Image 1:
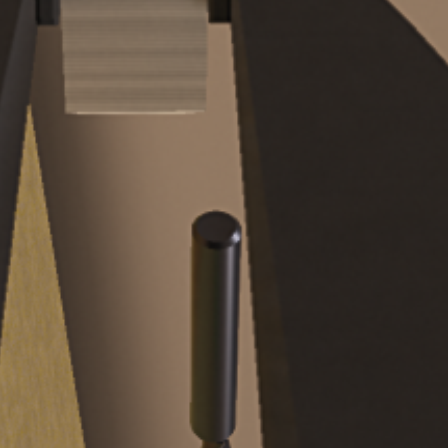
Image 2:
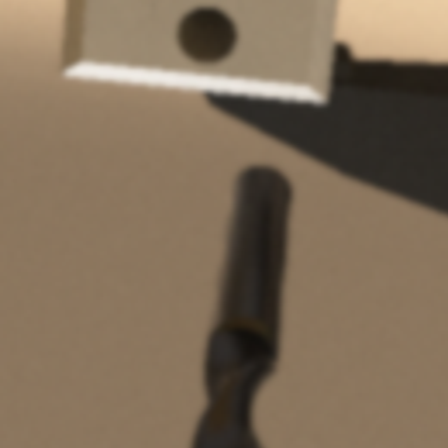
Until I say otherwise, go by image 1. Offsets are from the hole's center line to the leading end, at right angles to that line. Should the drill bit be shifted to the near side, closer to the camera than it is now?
No
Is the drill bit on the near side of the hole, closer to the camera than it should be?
Yes
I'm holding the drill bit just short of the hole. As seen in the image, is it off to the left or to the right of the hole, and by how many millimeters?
To the right, 8.6 mm
